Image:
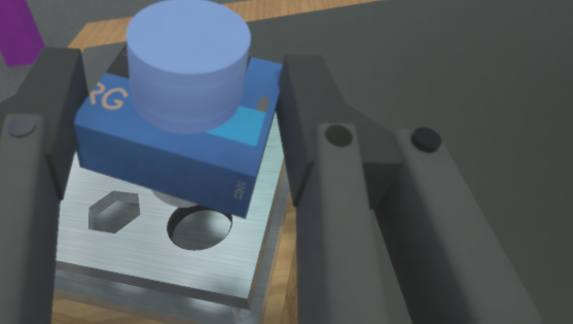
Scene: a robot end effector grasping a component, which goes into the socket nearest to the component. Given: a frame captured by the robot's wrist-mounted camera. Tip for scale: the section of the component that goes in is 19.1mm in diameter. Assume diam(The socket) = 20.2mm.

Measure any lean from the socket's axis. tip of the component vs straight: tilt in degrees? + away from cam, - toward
+15°

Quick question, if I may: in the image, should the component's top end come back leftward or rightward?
It should come back 11° leftward.

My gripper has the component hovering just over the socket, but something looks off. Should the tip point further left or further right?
Further right.

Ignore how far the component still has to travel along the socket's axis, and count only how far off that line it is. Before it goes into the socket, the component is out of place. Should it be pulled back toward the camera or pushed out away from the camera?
Pushed out

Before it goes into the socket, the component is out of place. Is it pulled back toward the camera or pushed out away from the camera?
Pulled back

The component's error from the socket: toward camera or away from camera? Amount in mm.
Toward camera, 9 mm.
